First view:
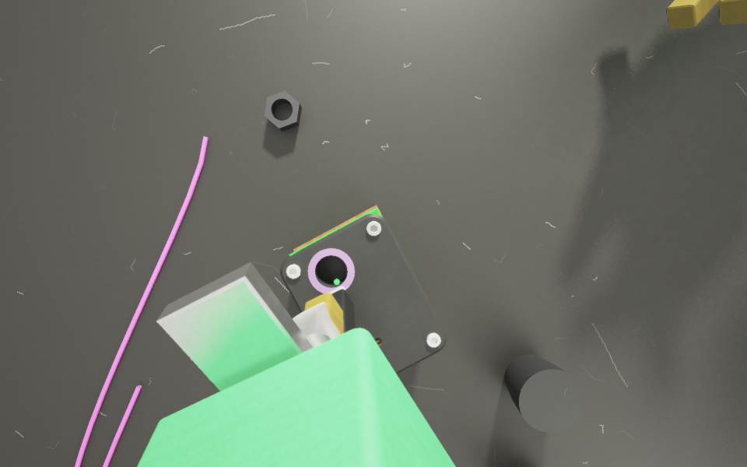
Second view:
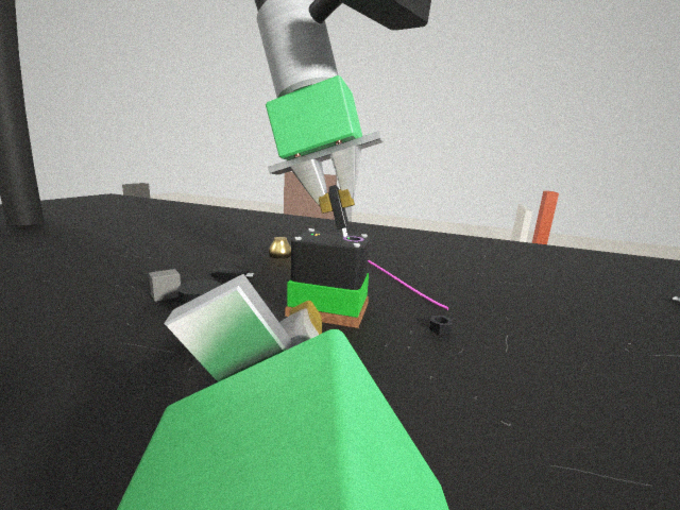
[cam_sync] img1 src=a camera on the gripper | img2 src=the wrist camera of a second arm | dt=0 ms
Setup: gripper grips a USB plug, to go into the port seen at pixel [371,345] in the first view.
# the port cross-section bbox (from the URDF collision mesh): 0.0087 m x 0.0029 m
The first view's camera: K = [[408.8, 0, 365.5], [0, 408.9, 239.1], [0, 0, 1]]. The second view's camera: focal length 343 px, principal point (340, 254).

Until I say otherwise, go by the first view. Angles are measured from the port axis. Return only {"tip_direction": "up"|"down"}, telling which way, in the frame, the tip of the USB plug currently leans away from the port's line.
{"tip_direction": "up"}

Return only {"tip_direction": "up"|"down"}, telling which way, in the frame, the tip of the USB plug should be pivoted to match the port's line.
{"tip_direction": "down"}

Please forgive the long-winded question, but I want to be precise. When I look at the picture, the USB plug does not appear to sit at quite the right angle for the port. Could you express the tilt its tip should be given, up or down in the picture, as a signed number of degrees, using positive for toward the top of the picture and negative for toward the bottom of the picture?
-20°

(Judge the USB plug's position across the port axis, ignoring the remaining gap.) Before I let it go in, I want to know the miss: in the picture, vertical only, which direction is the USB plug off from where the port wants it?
Up

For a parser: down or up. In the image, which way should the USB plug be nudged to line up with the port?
down

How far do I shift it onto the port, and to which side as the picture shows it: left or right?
13.5 mm to the right

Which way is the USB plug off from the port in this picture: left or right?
left
